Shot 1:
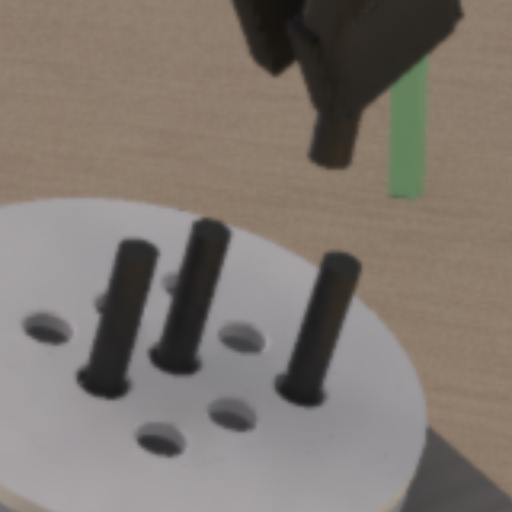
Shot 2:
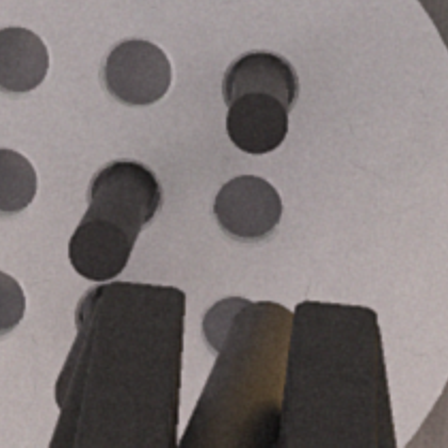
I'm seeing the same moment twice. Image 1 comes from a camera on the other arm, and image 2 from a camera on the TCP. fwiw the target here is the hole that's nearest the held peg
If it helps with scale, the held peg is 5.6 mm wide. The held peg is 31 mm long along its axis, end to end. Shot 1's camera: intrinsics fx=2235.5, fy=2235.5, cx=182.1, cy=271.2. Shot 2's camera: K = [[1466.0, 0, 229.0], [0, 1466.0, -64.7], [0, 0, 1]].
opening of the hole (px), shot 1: [233, 412]
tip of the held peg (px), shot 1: [329, 159]
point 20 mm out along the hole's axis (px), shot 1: [269, 296]
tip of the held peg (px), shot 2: [266, 337]
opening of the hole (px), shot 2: [247, 210]
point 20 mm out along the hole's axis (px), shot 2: [242, 260]
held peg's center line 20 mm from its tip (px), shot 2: [231, 436]
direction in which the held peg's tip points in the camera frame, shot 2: [0.13, -0.03, 0.99]
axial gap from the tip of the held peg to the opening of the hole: 43.0 mm
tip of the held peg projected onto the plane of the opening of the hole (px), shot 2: [270, 207]
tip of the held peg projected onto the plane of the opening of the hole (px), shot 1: [246, 421]
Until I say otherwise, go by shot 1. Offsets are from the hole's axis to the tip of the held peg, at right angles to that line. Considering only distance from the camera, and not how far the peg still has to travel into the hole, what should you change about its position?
Move it farther from the camera
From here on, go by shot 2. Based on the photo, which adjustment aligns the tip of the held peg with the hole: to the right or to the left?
left
